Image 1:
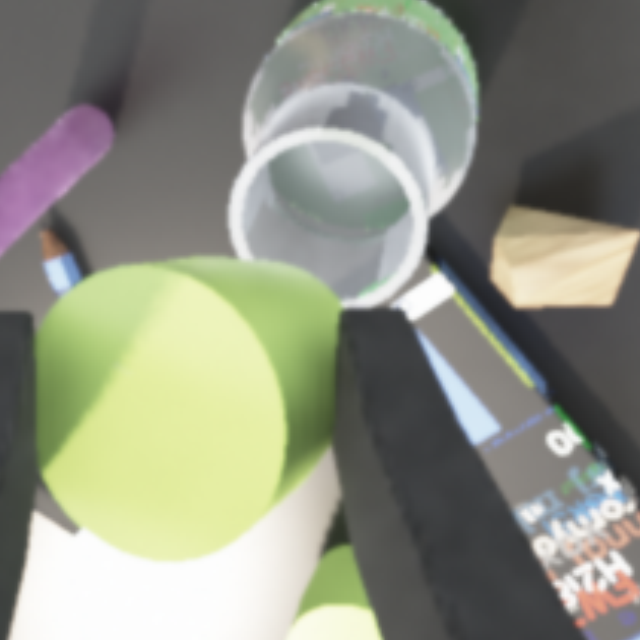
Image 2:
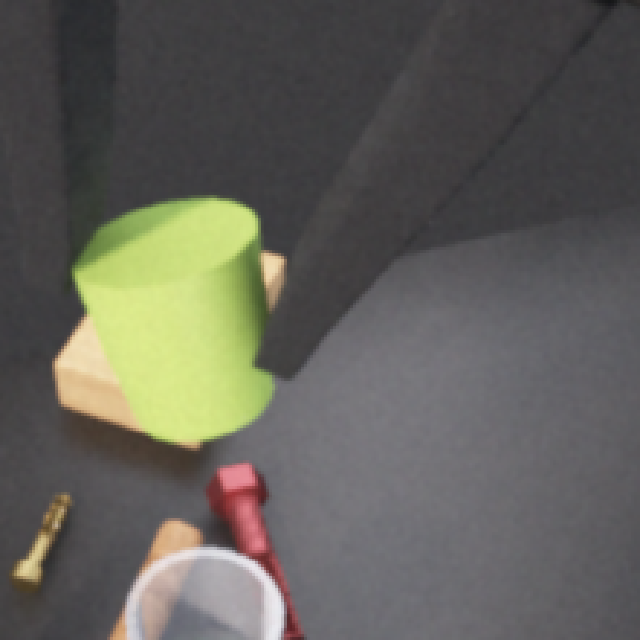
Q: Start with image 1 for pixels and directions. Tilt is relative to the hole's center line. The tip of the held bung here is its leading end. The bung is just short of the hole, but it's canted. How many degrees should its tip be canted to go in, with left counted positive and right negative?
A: +18.4°
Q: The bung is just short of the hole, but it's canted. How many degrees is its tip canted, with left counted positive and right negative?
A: -18.4°
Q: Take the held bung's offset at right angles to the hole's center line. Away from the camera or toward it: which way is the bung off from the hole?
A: toward
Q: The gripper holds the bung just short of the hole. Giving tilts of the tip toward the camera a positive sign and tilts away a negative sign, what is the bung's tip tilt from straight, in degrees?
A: -8.2°
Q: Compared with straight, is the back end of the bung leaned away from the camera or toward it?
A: Toward the camera
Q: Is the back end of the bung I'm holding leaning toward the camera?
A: Yes.
